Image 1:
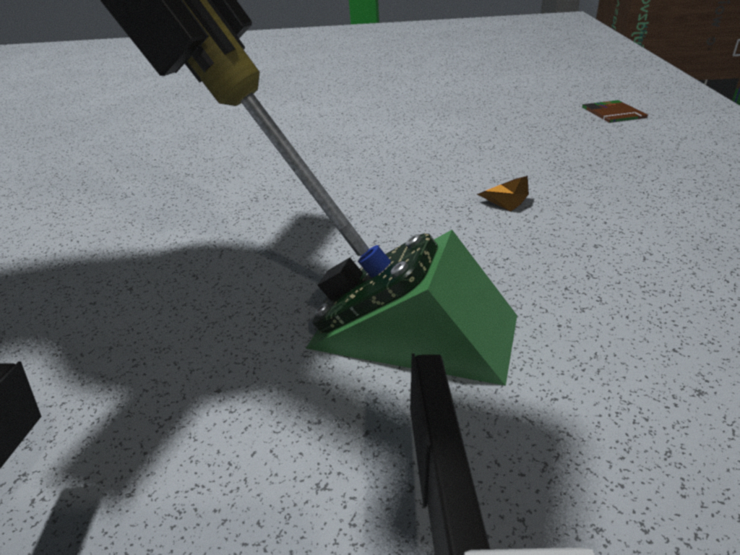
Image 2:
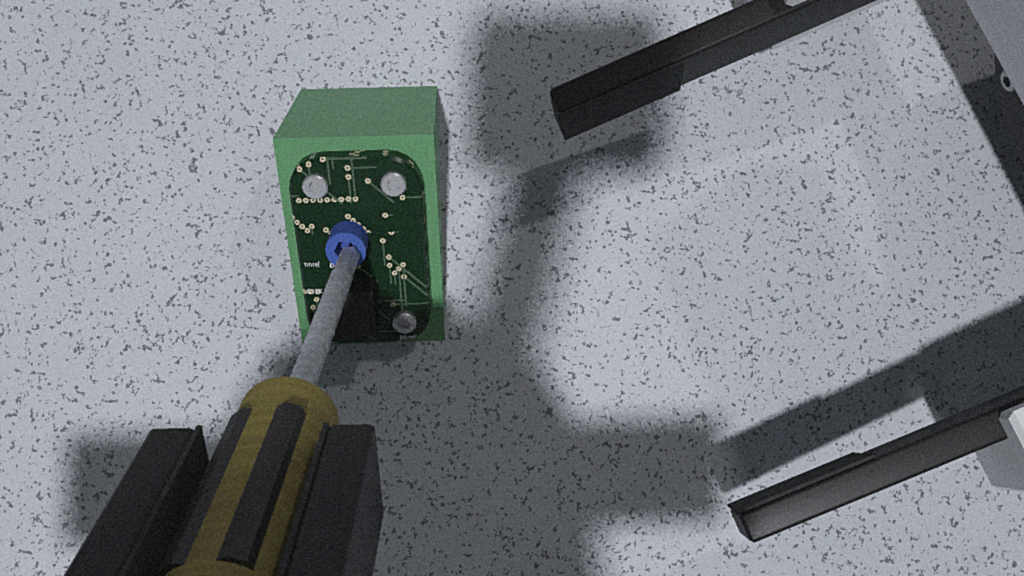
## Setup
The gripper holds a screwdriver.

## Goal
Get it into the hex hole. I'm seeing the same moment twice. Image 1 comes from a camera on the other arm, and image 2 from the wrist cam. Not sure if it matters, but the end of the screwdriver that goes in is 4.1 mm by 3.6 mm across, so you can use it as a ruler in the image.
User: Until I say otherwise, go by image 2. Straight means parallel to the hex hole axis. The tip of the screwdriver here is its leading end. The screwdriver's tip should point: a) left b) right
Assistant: a
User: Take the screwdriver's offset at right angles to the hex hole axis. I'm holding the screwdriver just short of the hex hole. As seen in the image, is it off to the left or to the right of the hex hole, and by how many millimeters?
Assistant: To the right, 1 mm
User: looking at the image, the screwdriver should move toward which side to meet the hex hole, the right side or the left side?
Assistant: the left side
